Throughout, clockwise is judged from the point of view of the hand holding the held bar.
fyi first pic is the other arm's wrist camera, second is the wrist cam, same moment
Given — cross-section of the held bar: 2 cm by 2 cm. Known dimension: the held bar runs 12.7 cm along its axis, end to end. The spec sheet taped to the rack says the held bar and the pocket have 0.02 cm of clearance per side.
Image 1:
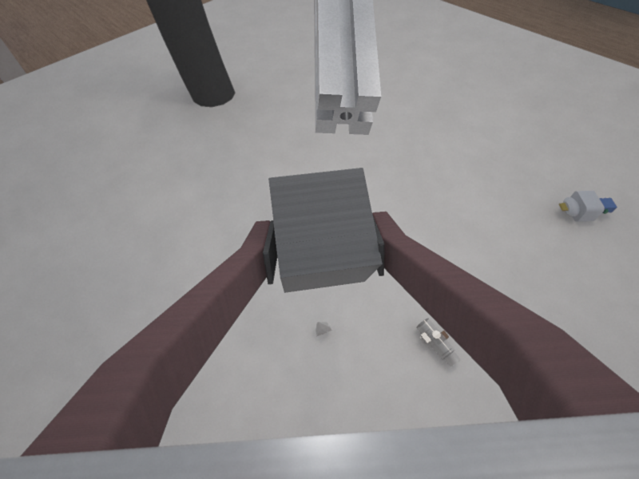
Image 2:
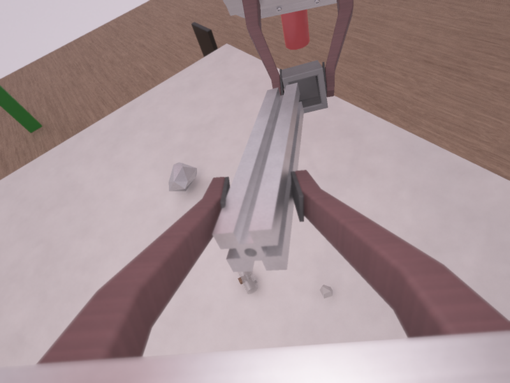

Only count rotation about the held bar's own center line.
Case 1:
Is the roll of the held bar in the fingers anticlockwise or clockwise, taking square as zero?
Anticlockwise
